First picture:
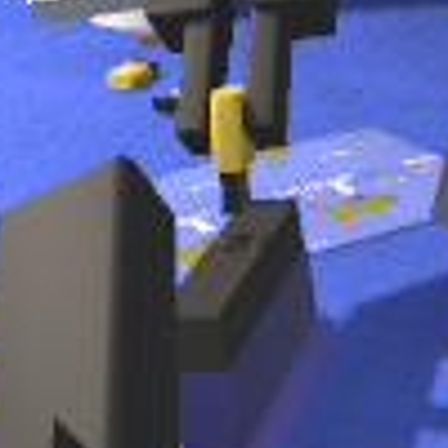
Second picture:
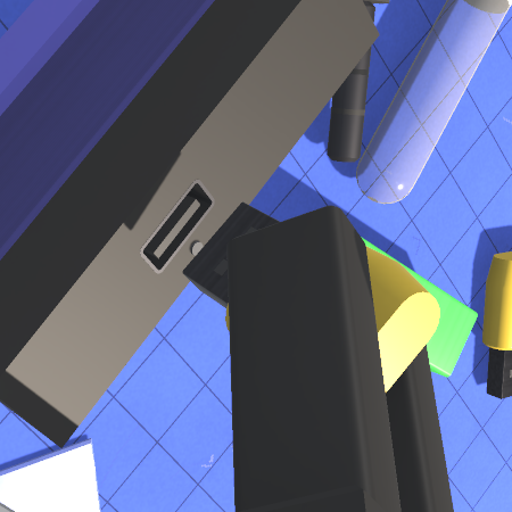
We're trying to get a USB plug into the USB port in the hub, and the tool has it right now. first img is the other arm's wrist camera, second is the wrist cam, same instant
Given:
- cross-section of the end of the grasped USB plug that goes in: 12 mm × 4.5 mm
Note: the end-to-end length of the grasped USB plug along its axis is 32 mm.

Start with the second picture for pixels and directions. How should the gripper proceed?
Swing the USB plug's tail end 5° toward the top of the picture and 7° away from the viewer, pivoting on its tip. Twist it 2° clockwise, as seen from its tail end. Shift the USB plug 1.3 mm away from the viewer. Then guide it straight in.
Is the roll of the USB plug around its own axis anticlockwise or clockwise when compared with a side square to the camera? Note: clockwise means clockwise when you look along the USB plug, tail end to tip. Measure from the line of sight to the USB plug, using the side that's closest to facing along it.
Clockwise
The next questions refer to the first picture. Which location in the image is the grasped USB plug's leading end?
(236, 209)
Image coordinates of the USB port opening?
(238, 243)
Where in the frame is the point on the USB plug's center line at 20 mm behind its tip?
(232, 136)
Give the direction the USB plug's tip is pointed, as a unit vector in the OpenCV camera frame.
[0.08, 0.89, 0.45]
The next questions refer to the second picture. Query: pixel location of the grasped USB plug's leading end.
(220, 245)
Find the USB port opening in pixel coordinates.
(177, 226)
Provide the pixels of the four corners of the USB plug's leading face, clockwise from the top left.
(241, 200), (259, 220), (199, 290), (180, 271)
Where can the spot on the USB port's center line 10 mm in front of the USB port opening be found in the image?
(228, 248)
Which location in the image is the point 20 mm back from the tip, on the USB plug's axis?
(318, 305)
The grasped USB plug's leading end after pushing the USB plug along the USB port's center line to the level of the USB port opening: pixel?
(171, 224)
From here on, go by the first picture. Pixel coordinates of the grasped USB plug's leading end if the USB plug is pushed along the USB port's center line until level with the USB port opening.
(243, 242)
